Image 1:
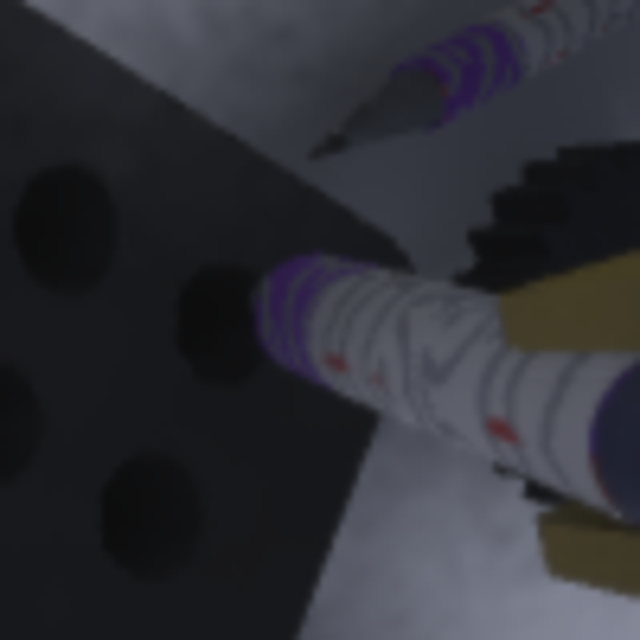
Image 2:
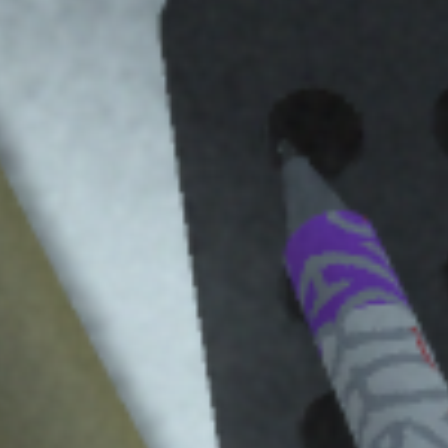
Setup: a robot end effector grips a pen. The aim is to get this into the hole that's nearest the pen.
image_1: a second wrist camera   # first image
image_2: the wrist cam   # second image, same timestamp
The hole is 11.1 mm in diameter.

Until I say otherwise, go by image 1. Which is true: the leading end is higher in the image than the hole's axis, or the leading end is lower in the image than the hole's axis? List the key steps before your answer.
Leading end at (251,292), hole at (229,323)
Gap along the axis ≈ 1.5 mm
Pushed straight in, it lands at (240,292)
Its miss has a component of 30.8 px up in the image
Scale that way ≈ 10.97 px/mm
Offset = 30.8 / 10.97 = 2.8 mm
Final answer: higher
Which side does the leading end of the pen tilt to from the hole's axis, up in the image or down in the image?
up
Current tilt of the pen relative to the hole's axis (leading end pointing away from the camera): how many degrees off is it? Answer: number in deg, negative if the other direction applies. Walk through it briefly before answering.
If it were straight, the pen would be seen about 40° from end-on
It's seen about 16° from end-on
Its back end leans 40 - 16 = 24° closer to the camera, so its leading end points farther from the camera
Final answer: 24
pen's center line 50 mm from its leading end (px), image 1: (452,361)
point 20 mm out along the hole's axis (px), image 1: (390,325)
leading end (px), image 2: (284,143)
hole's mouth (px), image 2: (312,136)
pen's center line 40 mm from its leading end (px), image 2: (385,377)
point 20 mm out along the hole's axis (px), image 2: (301,193)
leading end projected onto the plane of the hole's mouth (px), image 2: (285,139)
